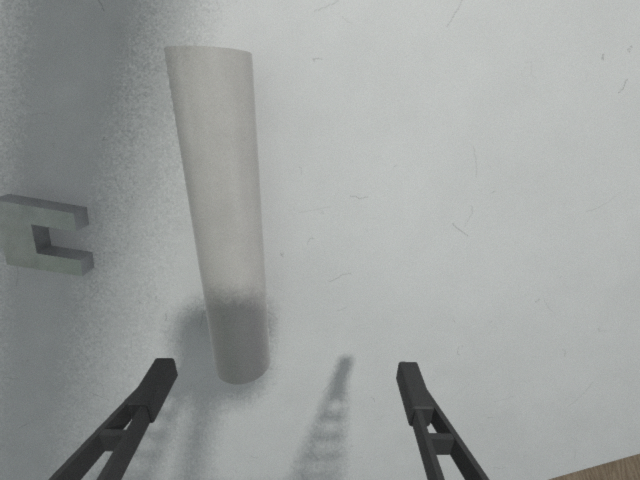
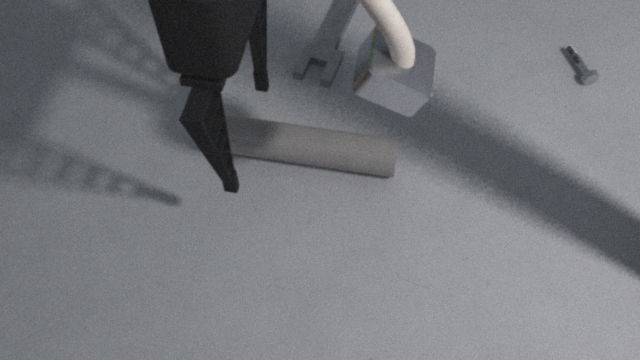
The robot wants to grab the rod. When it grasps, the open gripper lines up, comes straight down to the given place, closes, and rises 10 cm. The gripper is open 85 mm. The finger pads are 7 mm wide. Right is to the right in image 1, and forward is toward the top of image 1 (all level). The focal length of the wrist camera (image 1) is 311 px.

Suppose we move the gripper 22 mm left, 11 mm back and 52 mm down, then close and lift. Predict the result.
It's held firmly, and lifts cleanly.
